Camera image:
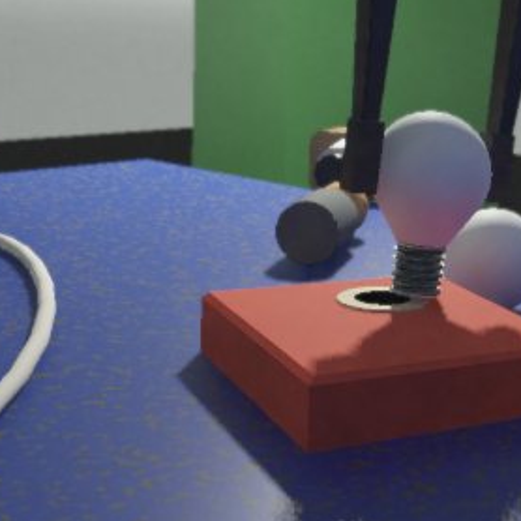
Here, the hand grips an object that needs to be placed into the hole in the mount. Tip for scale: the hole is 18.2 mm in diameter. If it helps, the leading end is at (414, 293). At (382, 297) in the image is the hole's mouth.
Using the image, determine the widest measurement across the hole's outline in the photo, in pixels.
57
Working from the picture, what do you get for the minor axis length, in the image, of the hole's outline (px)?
15
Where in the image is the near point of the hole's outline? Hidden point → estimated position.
(381, 305)
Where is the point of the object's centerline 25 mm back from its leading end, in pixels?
(424, 216)
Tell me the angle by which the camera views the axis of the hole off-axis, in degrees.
75
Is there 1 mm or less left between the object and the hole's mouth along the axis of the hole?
Yes
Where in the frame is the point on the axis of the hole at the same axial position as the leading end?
(382, 294)
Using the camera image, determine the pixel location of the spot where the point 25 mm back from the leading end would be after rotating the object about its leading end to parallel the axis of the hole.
(418, 217)
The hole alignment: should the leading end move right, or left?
Left
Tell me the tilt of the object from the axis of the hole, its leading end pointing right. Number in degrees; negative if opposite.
-5
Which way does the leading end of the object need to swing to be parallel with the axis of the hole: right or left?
Right
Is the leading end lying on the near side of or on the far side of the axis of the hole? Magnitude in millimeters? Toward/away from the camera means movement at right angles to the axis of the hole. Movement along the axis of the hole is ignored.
Unclear from this view: probably between 5.0 mm to the near side and 5.0 mm to the far side. A closer look or another angle would help.
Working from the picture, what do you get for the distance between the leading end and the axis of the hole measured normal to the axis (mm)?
10.6
